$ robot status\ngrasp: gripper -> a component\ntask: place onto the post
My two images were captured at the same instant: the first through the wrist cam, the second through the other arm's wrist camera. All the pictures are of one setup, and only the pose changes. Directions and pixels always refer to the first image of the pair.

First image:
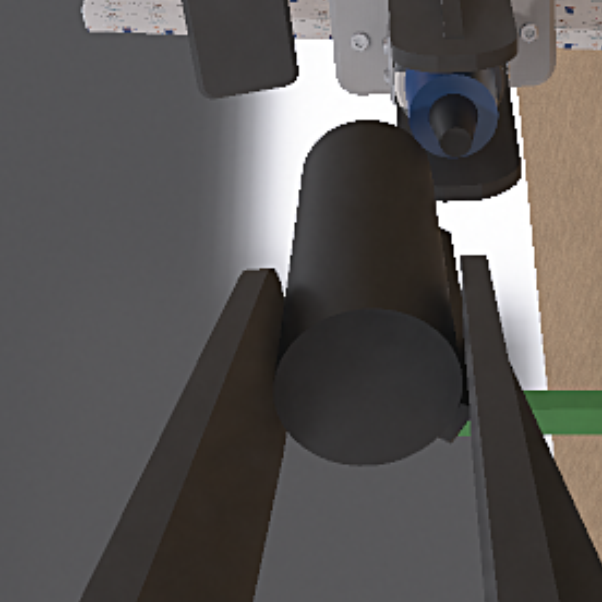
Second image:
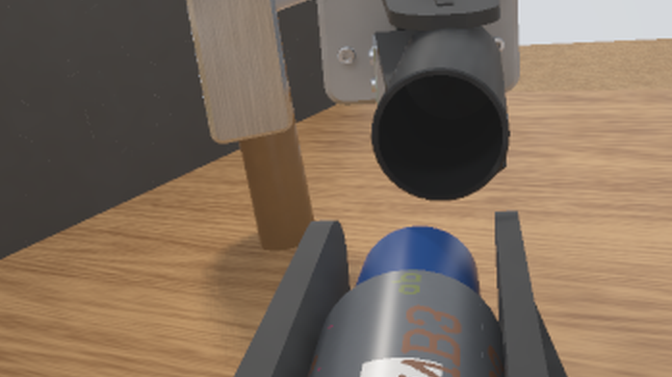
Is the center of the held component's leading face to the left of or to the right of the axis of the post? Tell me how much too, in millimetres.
Left, 12.9 mm

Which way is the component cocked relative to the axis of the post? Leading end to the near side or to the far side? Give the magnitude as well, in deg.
Near side, 1 degree

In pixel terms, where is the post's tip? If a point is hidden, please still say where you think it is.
(456, 142)

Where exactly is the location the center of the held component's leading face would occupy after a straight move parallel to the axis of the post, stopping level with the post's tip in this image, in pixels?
(368, 165)

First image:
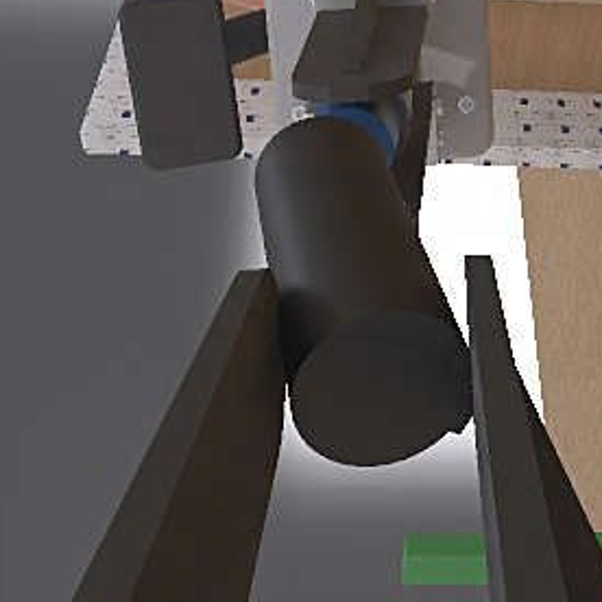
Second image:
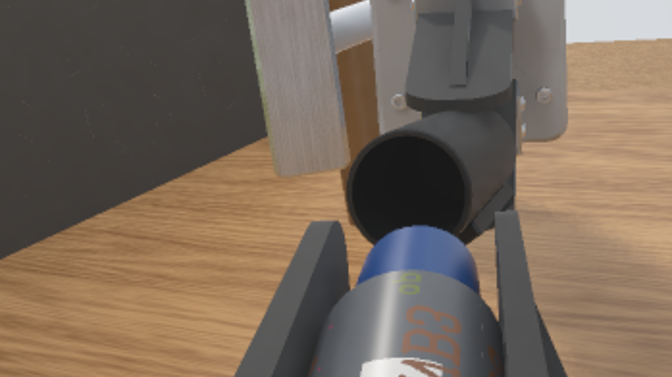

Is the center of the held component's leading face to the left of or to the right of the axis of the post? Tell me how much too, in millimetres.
Left, 3.3 mm

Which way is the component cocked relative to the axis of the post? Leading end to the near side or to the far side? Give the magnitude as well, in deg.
Near side, 6 degrees

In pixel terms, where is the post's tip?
(346, 168)

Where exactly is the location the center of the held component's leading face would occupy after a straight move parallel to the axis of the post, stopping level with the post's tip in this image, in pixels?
(327, 153)

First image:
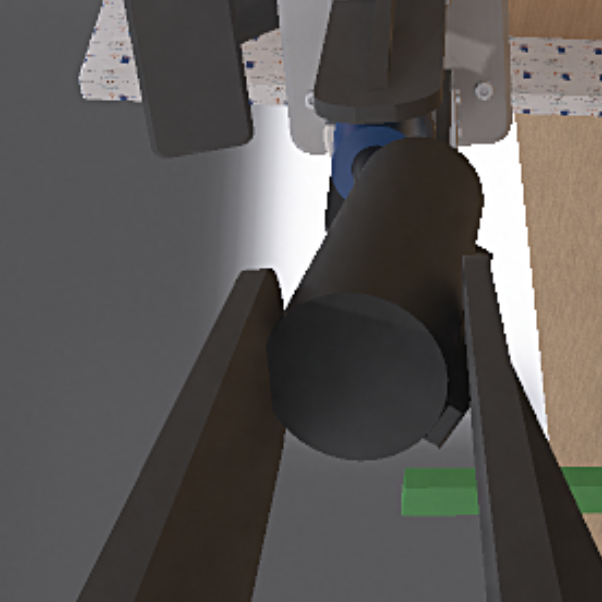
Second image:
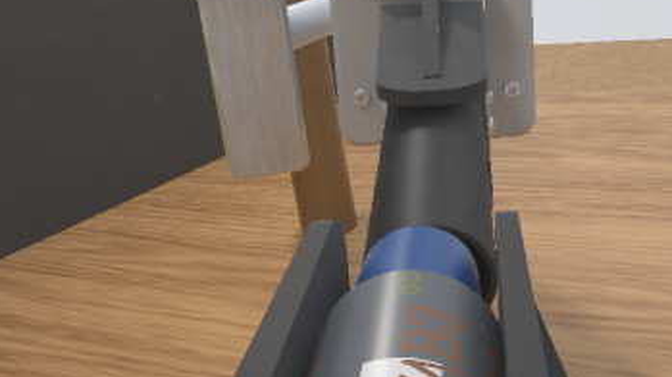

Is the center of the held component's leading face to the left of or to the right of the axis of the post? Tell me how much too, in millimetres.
Right, 6.7 mm

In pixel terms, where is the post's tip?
(373, 194)

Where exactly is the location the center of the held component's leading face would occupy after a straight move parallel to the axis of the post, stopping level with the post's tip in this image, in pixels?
(420, 193)

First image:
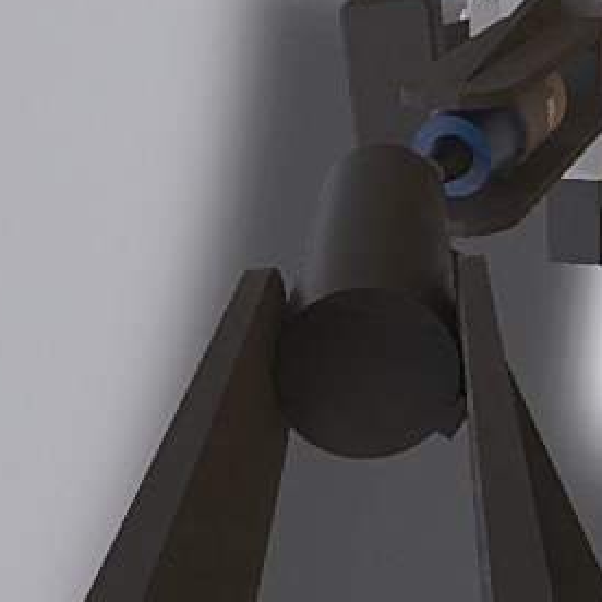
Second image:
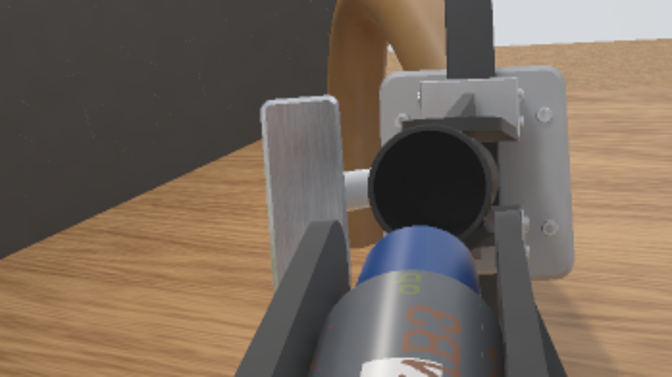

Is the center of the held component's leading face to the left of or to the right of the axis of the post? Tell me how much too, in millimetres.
Left, 2.0 mm

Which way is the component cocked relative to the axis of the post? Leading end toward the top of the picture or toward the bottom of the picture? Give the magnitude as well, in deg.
Up, 1 degree

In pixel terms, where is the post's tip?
(430, 174)

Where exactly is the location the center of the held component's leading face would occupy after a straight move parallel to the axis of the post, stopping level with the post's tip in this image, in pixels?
(418, 175)

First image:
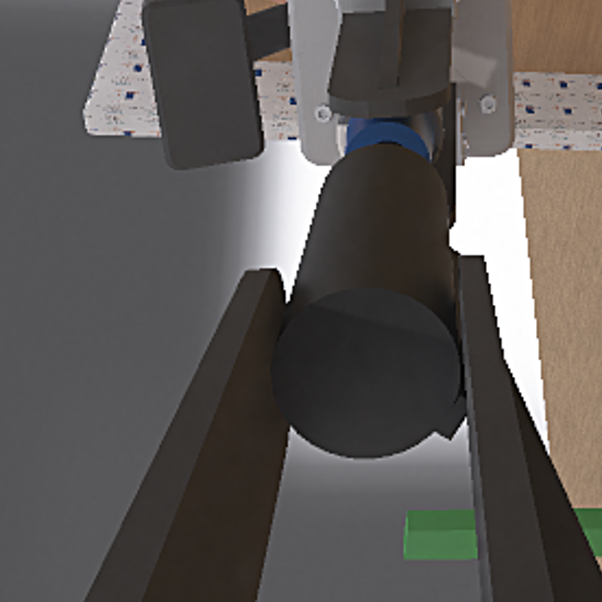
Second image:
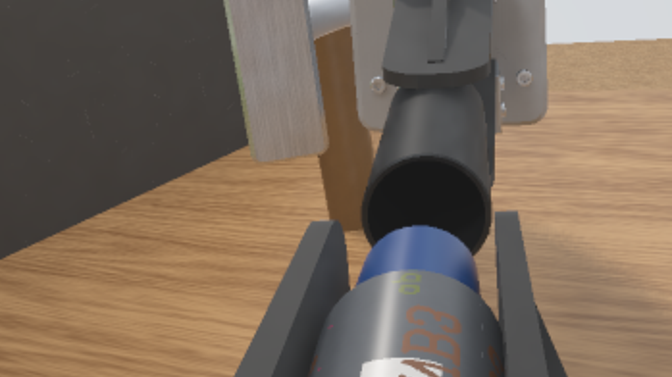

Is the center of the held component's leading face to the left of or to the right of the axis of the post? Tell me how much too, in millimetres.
0.0 mm

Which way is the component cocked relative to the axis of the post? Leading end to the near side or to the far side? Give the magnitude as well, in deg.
0 degrees

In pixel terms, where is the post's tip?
(385, 184)

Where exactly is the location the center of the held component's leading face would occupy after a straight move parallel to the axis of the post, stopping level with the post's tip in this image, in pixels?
(385, 184)
